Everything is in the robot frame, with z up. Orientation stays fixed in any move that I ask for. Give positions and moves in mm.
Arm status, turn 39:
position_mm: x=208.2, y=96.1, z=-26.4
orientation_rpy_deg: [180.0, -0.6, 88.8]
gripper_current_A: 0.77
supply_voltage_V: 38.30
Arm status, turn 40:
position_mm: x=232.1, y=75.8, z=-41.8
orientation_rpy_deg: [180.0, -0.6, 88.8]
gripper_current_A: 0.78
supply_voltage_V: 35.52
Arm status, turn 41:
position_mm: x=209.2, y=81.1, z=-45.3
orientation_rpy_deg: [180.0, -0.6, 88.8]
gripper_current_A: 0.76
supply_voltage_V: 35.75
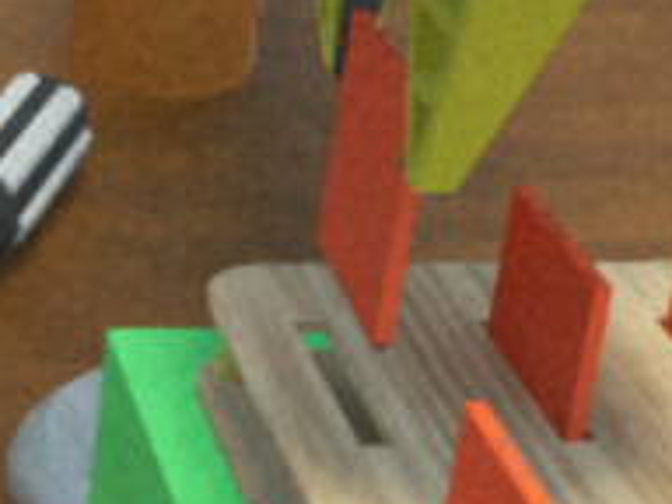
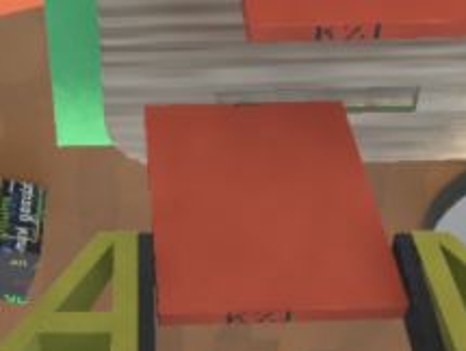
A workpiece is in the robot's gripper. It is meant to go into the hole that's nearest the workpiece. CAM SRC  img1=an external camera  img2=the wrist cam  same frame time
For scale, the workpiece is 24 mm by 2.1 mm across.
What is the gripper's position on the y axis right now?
81.1

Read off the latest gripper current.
0.76 A

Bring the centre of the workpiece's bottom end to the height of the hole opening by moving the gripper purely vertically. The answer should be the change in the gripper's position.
x=0.0, y=0.0, z=-5.6

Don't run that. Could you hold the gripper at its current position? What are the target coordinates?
x=209.2, y=81.1, z=-45.3
